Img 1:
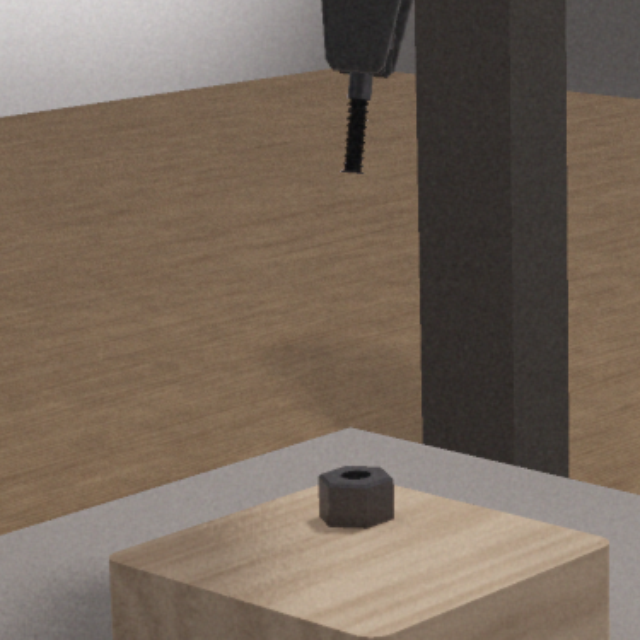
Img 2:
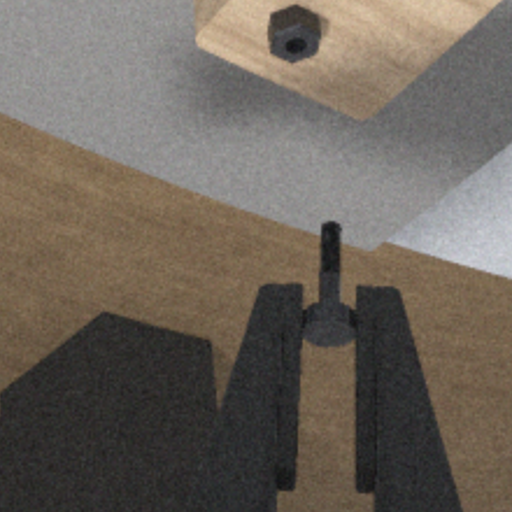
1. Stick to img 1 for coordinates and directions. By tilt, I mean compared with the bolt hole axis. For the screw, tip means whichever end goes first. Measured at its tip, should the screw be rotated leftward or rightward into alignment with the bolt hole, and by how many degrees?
Rightward, 7°
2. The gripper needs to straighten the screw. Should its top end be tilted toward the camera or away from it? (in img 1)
toward
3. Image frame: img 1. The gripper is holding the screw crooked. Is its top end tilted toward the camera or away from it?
away
